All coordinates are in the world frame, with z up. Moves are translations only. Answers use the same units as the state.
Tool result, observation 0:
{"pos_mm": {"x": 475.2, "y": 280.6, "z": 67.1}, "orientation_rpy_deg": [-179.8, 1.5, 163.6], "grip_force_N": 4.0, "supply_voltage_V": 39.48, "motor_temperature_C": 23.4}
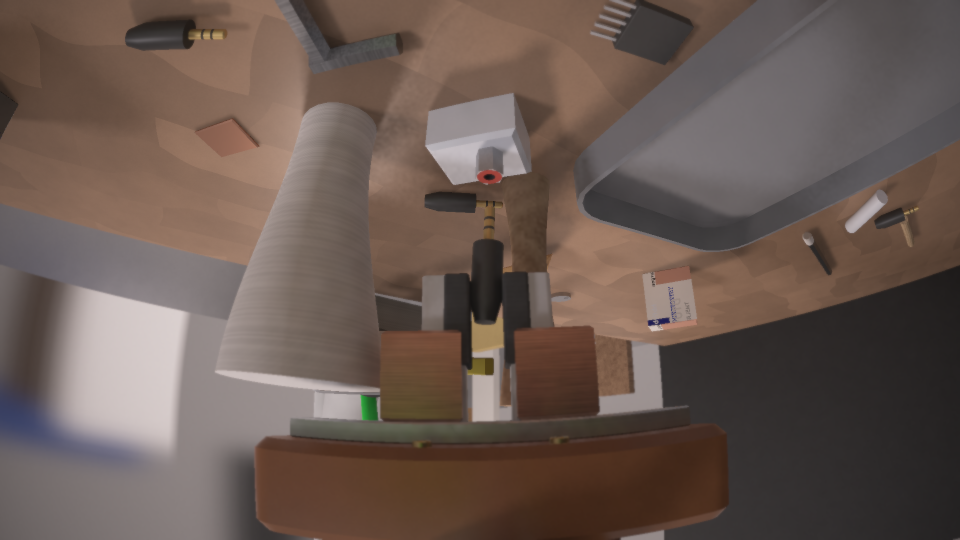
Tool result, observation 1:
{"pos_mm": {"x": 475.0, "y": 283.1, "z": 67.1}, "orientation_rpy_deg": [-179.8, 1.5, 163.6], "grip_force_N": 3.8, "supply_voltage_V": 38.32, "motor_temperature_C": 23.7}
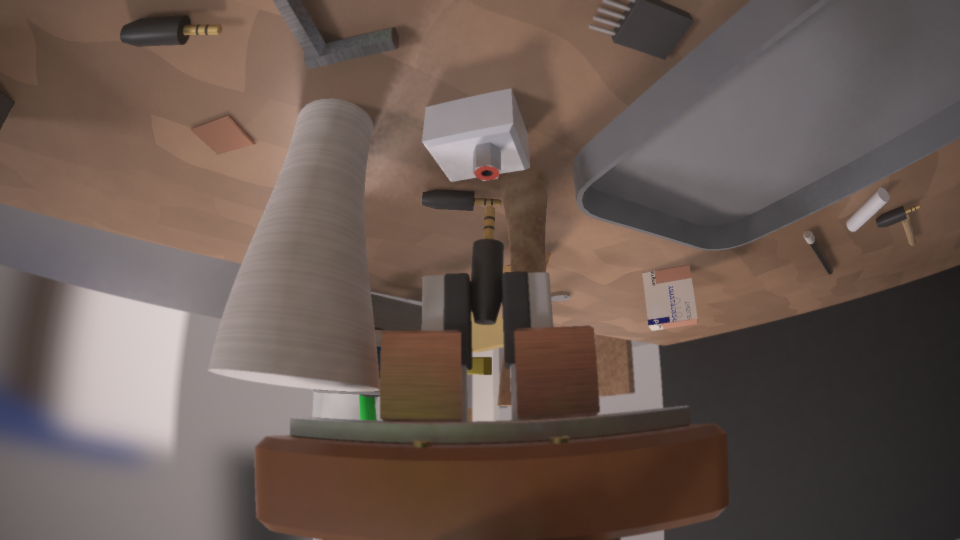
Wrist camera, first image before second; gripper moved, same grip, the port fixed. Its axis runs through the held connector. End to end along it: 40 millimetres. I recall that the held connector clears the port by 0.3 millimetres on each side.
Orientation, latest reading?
[-179.8, 1.5, 163.6]
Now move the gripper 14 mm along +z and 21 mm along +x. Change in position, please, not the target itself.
{"x": 21.0, "y": 0.0, "z": 14.0}
